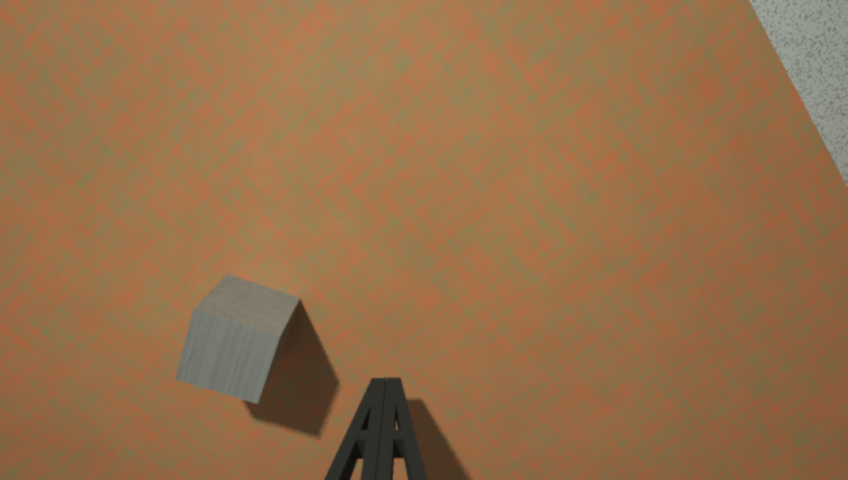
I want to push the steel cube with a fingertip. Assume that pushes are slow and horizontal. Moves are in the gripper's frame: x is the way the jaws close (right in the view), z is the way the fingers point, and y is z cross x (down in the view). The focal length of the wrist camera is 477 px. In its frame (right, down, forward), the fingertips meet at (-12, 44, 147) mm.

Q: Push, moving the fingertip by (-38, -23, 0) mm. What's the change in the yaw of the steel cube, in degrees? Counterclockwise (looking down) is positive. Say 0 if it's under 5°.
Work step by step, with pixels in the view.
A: The push goes from (386, 383) to (252, 319).
In the view, it goes mostly left.
The center of mass is at (241, 336).
The push's line passes above the center of mass.
Pushing left, above the center of mass, turns it counterclockwise.
Answer: 36

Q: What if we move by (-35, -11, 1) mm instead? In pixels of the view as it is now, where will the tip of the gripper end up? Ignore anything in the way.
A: (267, 351)

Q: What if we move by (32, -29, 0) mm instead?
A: (494, 296)

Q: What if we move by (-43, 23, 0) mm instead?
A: (254, 445)

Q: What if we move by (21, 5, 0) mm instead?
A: (454, 395)
